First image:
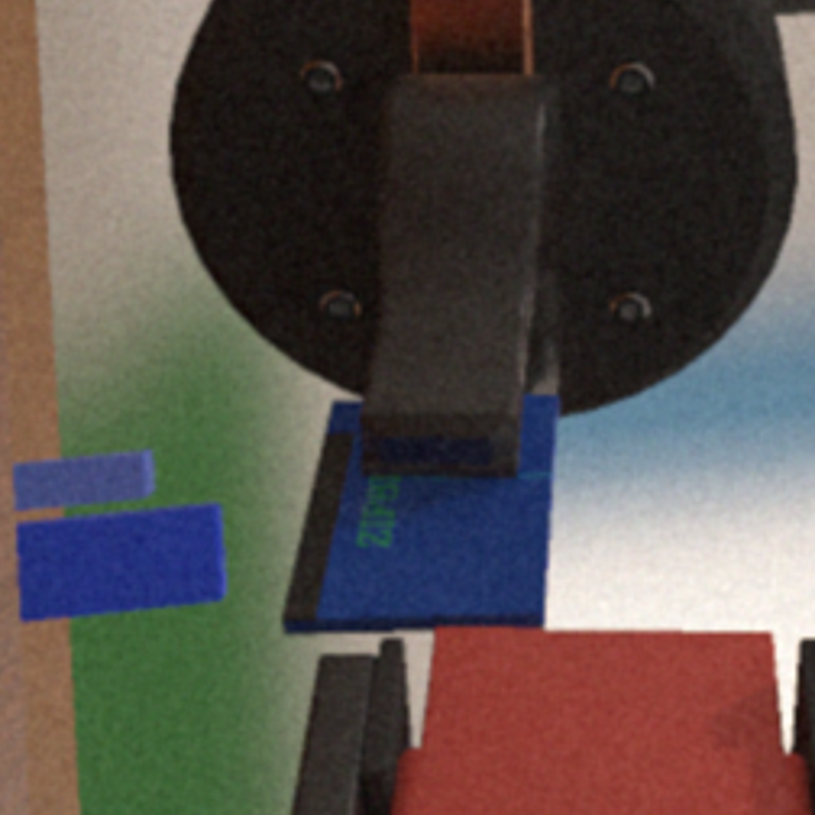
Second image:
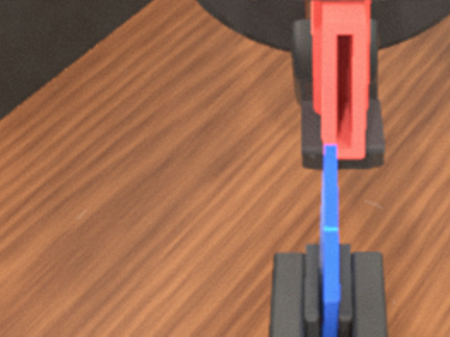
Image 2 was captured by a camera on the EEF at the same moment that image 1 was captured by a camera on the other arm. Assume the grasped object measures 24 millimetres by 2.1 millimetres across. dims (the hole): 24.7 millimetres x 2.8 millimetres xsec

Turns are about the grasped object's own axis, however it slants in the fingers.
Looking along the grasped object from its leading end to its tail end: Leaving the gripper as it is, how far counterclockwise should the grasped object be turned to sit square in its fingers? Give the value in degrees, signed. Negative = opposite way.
-3

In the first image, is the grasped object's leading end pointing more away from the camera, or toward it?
toward
